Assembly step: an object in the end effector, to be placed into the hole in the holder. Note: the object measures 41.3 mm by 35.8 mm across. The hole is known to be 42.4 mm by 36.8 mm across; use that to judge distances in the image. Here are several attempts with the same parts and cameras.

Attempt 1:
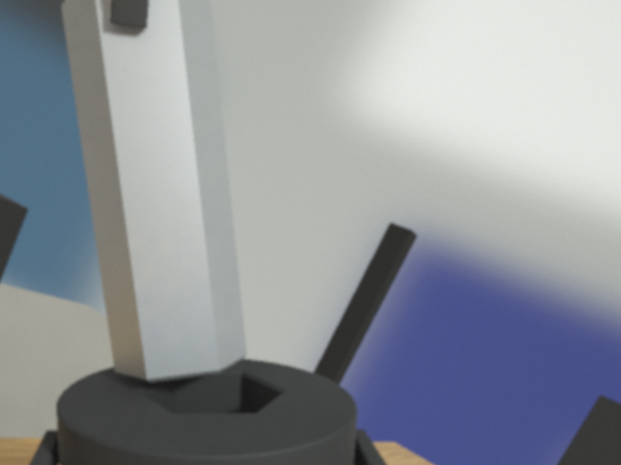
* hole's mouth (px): (211, 390)
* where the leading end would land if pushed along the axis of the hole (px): (181, 378)

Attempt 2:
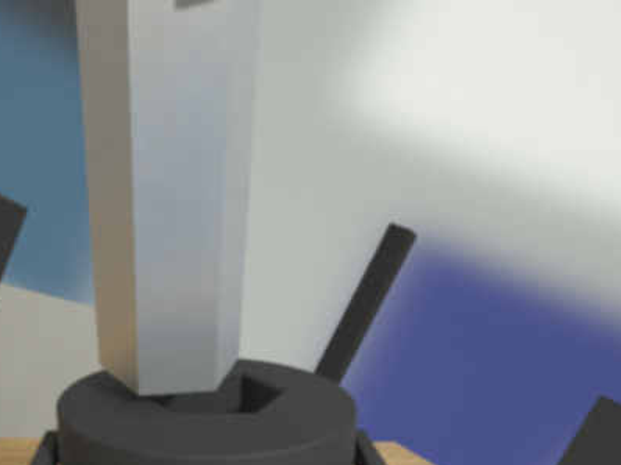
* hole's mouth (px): (211, 390)
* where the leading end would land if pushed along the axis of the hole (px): (169, 387)

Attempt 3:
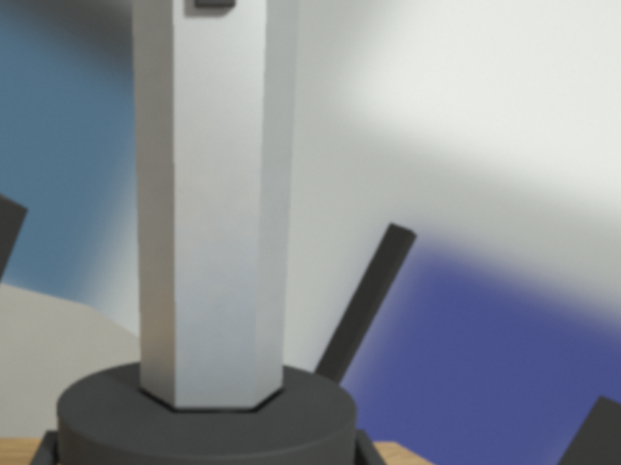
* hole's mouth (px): (211, 390)
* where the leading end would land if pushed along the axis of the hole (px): (211, 390)

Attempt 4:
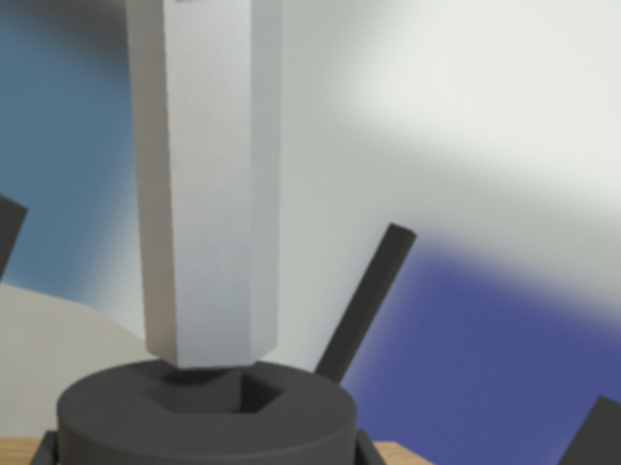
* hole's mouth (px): (211, 390)
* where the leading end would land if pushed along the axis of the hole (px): (211, 374)

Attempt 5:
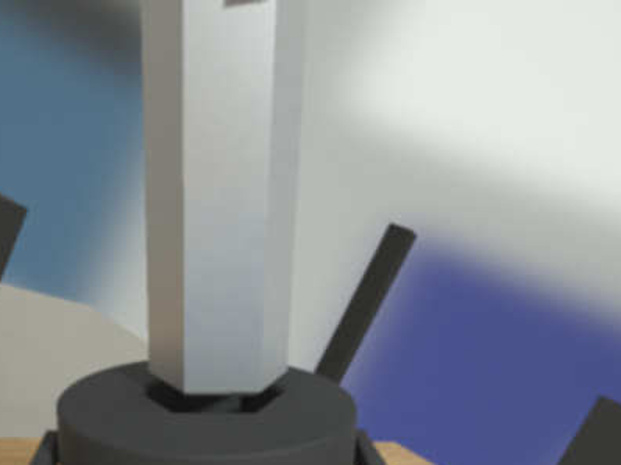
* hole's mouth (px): (211, 390)
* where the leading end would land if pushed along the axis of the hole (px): (217, 385)

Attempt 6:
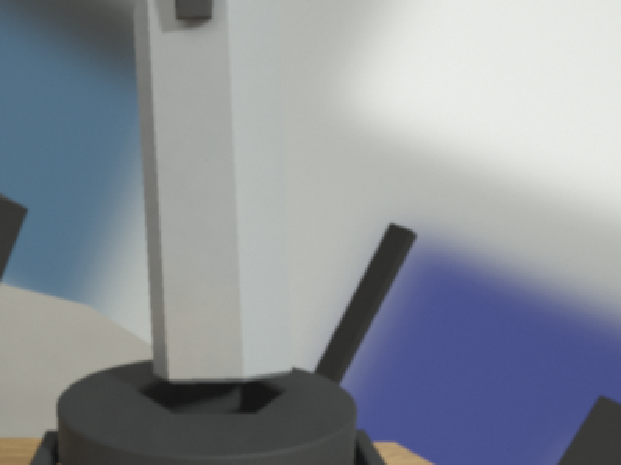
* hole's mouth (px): (211, 390)
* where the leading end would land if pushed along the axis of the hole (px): (220, 389)

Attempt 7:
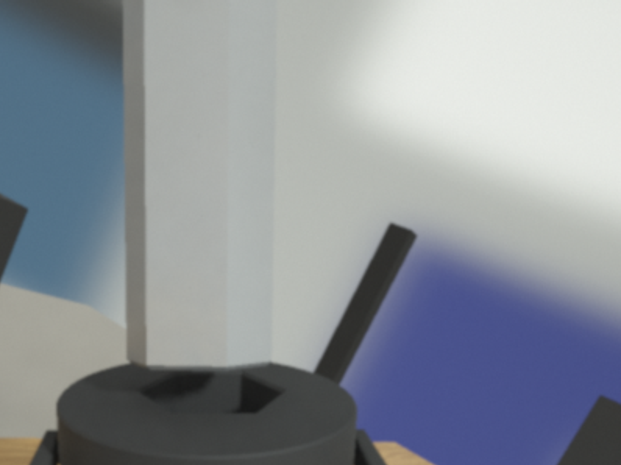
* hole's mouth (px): (211, 390)
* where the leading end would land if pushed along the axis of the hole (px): (197, 396)

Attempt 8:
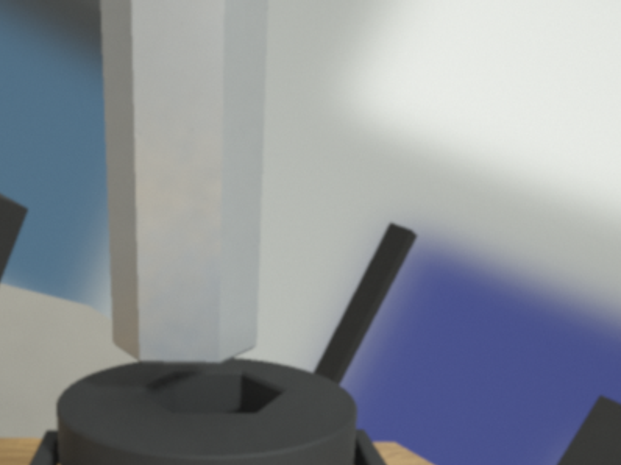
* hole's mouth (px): (211, 390)
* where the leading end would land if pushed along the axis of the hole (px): (184, 391)
